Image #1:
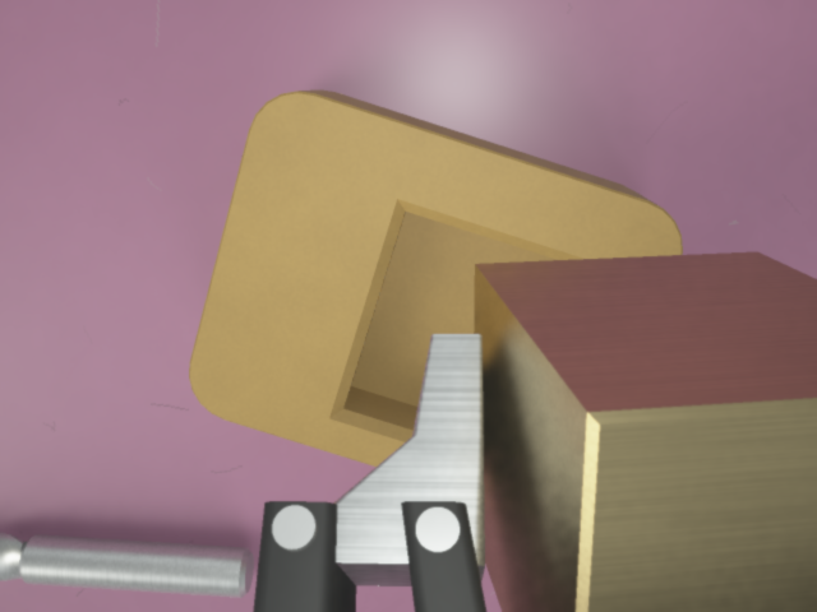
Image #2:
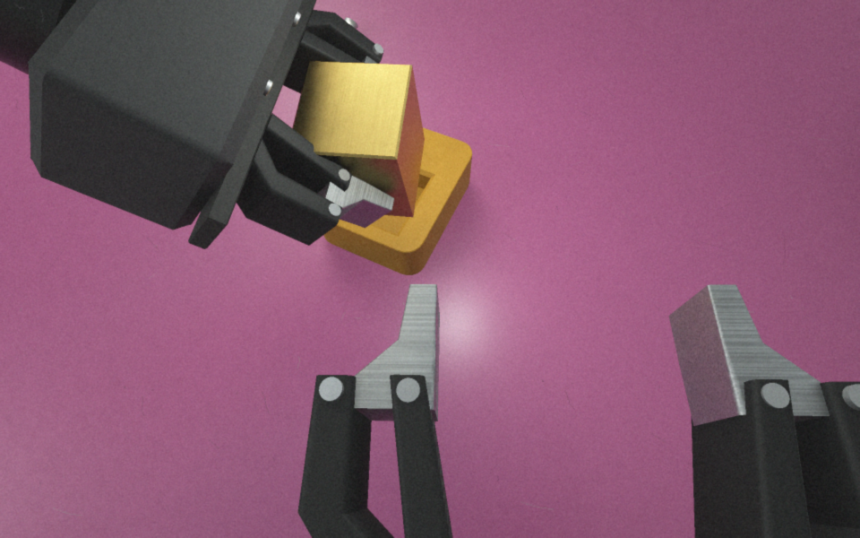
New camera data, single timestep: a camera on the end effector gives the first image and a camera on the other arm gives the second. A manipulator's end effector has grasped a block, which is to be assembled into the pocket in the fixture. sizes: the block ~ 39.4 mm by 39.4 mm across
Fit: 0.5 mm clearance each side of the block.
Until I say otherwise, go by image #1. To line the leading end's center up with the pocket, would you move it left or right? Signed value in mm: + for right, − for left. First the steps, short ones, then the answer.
Leading end at (608, 390), pocket at (476, 348)
Gap along the axis ≈ 35.2 mm
Pushed straight in, it lands at (574, 322)
Its miss has a component of 101.8 px right
Scale that way ≈ 5.46 px/mm
Offset = 101.8 / 5.46 = 18.6 mm
Final answer: -18.6
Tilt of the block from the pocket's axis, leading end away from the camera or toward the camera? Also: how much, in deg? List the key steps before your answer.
Leading end at (608, 390)
30 mm back along its center line: (702, 499)
If it were straight, that would be at (657, 488)
The difference has a component of 23.0 px away from the camera
At about 8.31 px/mm, that's 23.0 / 8.31 = 2.8 mm
Its rear end leans asin(2.8 / 30) = 5° that way, so its leading end points toward the camera
Final answer: Toward, 5°
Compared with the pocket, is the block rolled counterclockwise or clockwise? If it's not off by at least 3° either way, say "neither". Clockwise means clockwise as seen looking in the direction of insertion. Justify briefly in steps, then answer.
Across its leading end, its midline runs from (477, 398) to (734, 382)
Matched to the pocket, that would run from (484, 358) to (724, 419)
So it's rolled about 18° counterclockwise
Final answer: Counterclockwise
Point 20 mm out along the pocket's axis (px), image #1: (479, 386)
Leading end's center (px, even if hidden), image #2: (376, 175)
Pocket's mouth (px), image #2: (381, 190)
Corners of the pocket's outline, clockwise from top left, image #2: (366, 152), (430, 175), (396, 232), (329, 205)
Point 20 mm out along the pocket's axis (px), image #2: (376, 165)
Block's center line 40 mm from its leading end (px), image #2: (355, 120)
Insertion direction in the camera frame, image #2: [0.02, 0.46, 0.89]
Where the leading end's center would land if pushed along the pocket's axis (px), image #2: (384, 218)
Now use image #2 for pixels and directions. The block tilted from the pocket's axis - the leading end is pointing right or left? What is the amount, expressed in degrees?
Right, 6°
